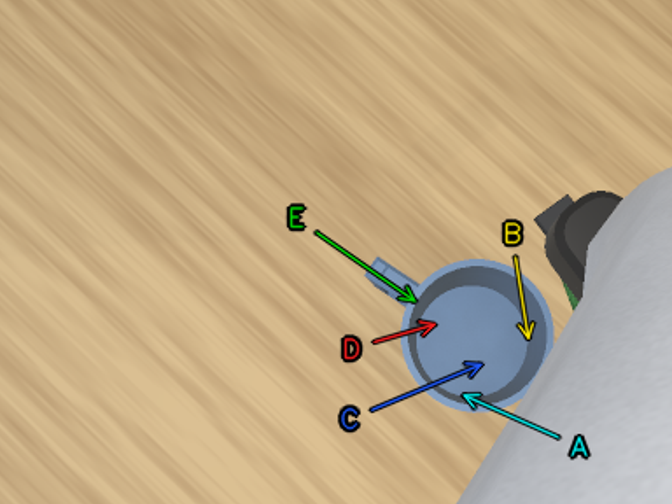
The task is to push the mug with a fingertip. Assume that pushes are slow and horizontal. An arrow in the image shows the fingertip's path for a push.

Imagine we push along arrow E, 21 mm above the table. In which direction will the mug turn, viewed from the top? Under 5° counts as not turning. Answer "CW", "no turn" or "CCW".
no turn
